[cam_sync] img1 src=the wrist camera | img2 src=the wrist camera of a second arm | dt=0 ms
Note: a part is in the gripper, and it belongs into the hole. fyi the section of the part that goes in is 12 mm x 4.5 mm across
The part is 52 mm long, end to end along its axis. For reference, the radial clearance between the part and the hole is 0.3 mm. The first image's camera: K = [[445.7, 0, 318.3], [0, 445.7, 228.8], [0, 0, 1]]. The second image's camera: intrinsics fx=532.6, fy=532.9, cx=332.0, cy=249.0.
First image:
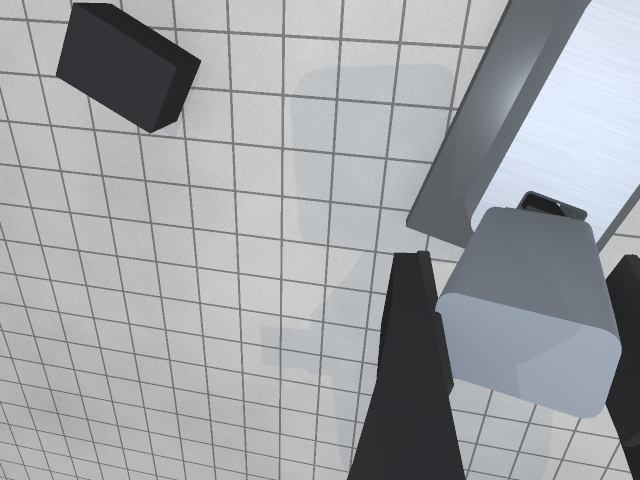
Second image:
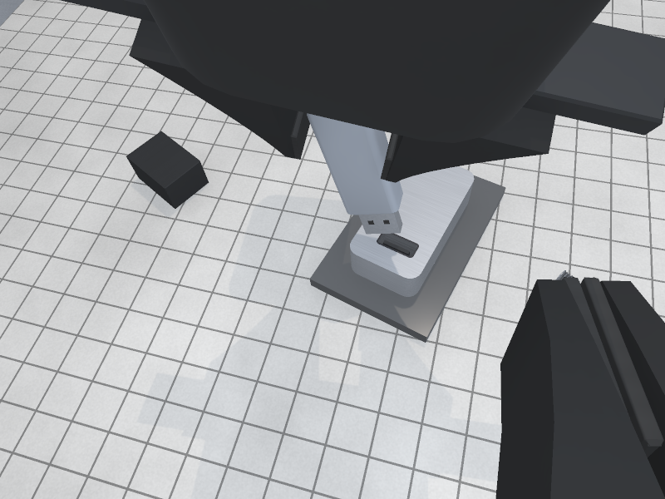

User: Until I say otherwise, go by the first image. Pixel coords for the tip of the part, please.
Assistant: (534, 222)
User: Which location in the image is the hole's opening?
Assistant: (550, 213)
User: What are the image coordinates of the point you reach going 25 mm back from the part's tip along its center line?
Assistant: (528, 264)
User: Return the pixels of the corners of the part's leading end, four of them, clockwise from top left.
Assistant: (505, 206), (570, 217), (565, 238), (501, 227)
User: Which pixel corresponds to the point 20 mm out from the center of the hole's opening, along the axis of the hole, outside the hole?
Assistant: (582, 259)
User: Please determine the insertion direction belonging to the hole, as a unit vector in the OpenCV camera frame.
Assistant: [0.18, -0.43, 0.88]
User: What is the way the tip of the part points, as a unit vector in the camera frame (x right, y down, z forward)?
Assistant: [0.45, -0.27, 0.85]
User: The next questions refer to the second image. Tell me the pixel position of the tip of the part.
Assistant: (384, 229)
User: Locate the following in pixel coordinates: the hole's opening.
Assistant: (397, 243)
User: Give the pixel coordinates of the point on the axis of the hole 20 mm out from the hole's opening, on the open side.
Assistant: (400, 209)
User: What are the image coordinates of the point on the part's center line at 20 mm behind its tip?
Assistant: (368, 184)
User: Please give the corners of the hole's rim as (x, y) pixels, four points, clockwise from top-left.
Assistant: (384, 230), (417, 245), (411, 257), (377, 241)
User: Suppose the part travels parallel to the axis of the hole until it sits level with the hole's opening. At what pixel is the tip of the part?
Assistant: (383, 240)
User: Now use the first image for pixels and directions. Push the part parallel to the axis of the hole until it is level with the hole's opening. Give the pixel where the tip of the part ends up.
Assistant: (527, 209)
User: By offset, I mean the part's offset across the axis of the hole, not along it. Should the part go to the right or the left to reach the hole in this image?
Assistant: The right
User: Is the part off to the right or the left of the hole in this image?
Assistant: The left
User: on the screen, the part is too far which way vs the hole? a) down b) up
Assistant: b
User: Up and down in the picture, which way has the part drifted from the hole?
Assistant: Up
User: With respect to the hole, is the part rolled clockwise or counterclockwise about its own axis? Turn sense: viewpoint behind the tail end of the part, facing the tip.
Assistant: counterclockwise
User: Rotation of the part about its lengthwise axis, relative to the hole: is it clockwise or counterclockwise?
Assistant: counterclockwise
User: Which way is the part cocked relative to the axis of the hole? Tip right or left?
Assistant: right
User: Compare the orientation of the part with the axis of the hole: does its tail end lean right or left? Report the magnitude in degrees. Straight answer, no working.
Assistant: 16 degrees left
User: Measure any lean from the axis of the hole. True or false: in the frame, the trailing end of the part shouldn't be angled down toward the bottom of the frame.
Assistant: False
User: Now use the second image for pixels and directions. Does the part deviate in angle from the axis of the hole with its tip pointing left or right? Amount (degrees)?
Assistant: 15 degrees right
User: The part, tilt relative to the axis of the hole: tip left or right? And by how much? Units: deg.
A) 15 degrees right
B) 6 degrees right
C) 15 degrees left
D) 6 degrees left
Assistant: A
